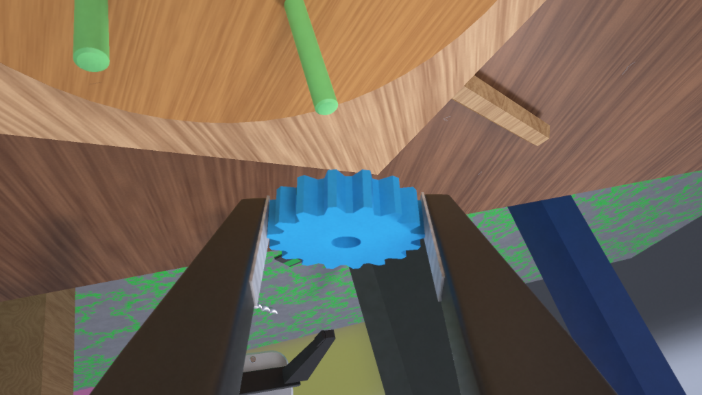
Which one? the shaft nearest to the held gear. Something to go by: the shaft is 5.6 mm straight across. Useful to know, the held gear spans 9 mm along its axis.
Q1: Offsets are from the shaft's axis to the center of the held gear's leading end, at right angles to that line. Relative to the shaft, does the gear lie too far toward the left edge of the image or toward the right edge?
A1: It lies too far toward the left edge.
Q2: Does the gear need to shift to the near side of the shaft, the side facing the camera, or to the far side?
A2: near
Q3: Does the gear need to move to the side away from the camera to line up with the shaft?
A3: No
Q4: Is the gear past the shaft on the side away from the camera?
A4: Yes
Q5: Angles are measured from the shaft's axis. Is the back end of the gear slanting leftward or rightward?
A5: It slants leftward.
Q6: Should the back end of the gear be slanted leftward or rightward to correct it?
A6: It should be slanted rightward.
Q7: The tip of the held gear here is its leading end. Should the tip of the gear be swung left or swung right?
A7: It should be swung left.
